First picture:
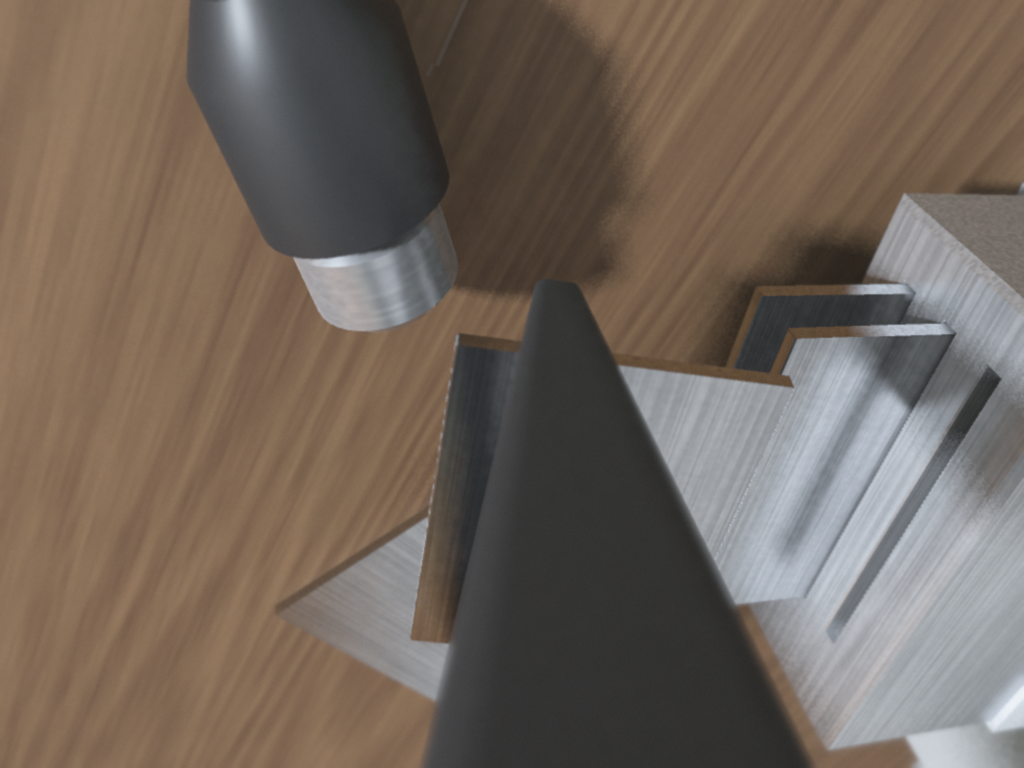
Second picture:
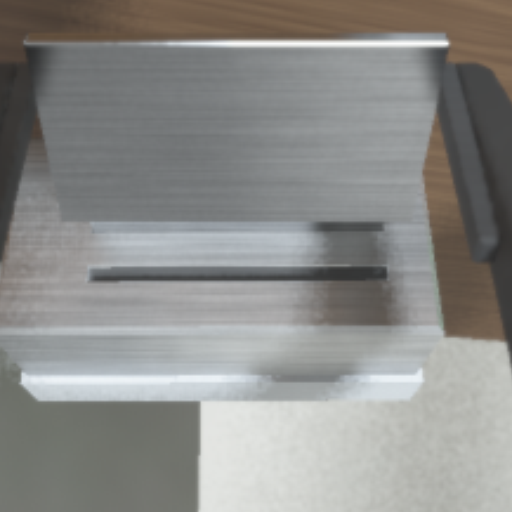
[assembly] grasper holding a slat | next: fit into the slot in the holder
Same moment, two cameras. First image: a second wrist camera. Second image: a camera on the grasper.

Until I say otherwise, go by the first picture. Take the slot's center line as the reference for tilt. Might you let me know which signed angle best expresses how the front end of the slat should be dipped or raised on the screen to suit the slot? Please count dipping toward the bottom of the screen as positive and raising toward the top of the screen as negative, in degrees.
-11.4°
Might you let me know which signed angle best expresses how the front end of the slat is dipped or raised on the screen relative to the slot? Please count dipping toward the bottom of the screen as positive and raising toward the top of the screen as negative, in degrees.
+11.4°
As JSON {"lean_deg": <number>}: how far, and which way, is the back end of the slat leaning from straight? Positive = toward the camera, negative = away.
{"lean_deg": -8.2}
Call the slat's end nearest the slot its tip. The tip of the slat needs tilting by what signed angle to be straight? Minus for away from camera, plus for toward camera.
-8.2°
